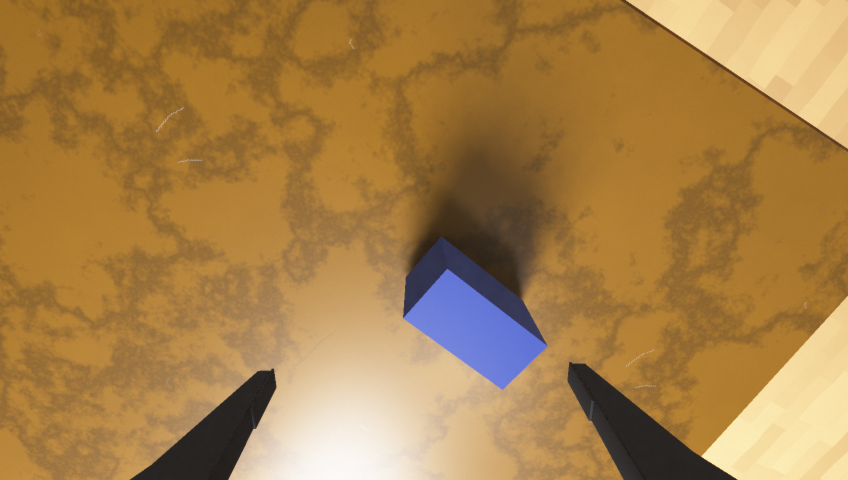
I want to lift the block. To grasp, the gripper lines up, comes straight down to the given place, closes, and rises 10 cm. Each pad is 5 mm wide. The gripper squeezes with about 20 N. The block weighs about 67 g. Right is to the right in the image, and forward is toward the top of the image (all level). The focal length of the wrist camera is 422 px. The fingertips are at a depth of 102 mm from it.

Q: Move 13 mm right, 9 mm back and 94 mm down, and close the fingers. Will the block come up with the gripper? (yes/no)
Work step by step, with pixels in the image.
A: Open fingertips: [371, 269] and [525, 266]
Their height above the table: 23 mm
Way in: clear.
The fingers overlap it by 22 mm from their tips.
They only catch its edge, so the first finger pushes it aside.
Answer: no

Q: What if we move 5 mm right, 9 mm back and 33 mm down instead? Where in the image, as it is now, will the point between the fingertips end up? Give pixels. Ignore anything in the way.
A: [437, 338]

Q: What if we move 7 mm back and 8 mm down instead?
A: [421, 379]
